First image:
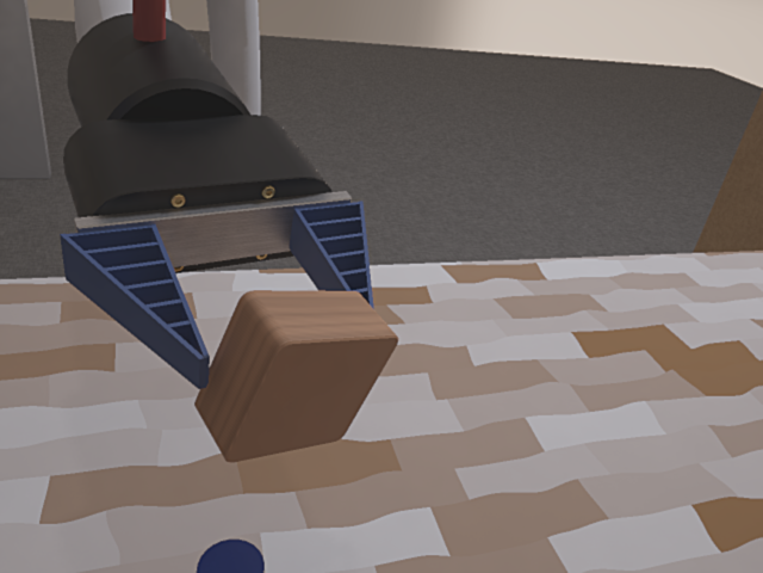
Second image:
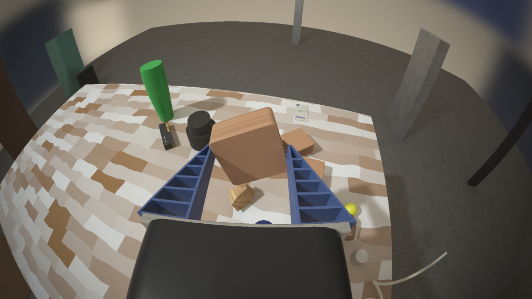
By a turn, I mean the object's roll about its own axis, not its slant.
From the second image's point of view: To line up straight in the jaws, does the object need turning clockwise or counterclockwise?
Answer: Clockwise
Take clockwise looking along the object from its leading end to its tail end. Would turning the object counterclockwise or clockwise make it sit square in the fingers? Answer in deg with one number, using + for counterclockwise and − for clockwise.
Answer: 18
